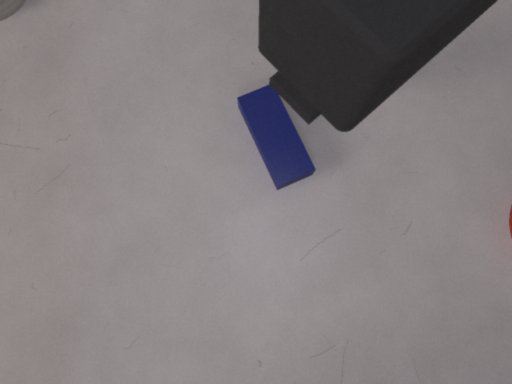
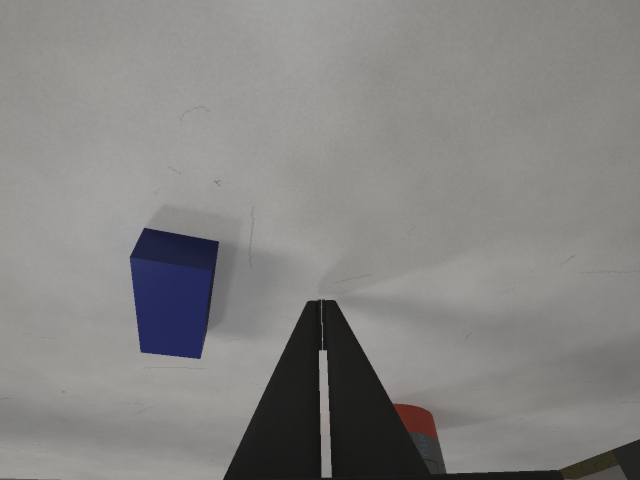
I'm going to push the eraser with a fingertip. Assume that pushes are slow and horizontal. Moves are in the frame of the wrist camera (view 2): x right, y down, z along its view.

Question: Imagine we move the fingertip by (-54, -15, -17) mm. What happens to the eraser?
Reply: It slides, and turns counterclockwise by about 45° (seen from above).

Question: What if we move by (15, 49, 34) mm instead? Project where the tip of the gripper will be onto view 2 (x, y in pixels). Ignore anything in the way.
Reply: (352, 398)

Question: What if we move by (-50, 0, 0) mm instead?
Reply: (184, 304)

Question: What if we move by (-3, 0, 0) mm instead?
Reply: (314, 304)

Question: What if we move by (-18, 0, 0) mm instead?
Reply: (272, 304)
